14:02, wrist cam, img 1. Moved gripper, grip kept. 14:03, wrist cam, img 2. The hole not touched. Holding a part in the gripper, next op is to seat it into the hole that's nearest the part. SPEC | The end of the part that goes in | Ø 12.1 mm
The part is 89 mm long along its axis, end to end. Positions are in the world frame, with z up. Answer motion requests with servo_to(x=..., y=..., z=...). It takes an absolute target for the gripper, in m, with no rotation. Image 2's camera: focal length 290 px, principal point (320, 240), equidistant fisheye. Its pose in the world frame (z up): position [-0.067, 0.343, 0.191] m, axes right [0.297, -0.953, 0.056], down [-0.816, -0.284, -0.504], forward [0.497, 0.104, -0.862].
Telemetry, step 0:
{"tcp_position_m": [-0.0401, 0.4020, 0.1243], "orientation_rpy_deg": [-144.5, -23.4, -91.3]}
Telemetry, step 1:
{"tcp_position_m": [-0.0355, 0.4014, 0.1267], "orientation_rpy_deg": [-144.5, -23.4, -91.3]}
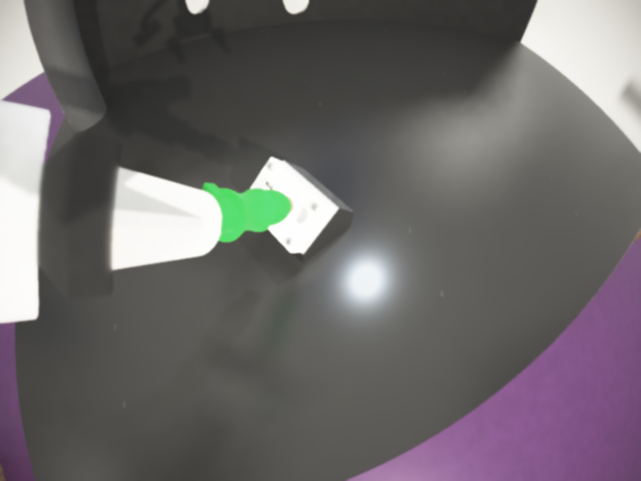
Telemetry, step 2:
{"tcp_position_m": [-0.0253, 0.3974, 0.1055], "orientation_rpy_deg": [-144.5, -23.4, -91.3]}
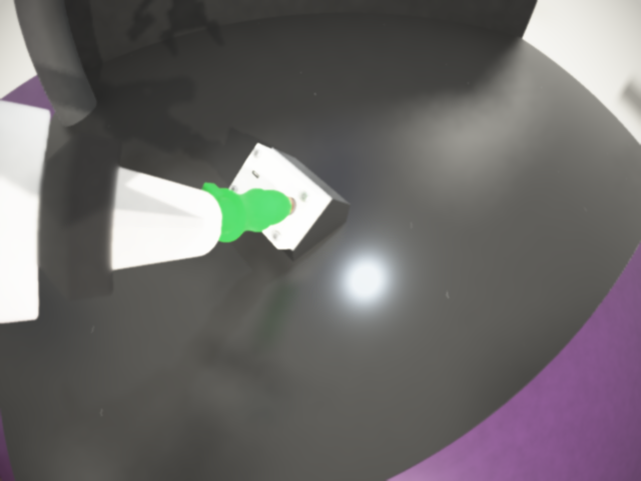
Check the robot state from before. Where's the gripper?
[-0.0253, 0.3974, 0.1055]
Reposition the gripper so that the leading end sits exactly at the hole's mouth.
servo_to(x=-0.0232, y=0.3962, z=0.1026)
